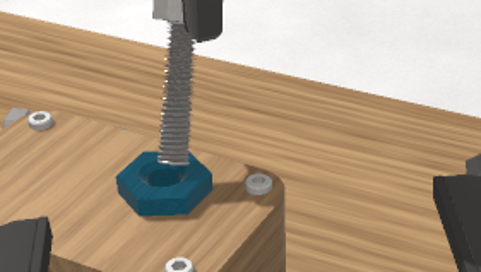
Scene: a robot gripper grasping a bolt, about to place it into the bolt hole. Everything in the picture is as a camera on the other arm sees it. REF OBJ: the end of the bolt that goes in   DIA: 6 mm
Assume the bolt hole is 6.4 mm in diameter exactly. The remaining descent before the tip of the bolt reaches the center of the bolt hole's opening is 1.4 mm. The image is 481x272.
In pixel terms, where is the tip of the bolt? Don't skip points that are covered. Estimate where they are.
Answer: (172, 163)
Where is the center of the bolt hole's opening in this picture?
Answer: (163, 172)
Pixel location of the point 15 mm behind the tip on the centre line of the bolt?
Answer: (178, 79)
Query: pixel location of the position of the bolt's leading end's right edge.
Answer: (189, 164)
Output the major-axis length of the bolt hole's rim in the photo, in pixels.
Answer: 36
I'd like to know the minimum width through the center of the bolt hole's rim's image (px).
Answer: 20
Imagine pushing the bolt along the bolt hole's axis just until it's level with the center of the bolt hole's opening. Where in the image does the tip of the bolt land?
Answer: (173, 169)
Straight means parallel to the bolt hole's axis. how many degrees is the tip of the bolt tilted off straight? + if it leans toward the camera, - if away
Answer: +27°
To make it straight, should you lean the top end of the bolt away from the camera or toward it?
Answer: toward
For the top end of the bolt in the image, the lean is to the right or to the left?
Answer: right
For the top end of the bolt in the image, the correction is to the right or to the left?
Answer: left
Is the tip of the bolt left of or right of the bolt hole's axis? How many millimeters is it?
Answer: 1.9 mm right
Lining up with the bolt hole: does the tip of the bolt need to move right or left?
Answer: left
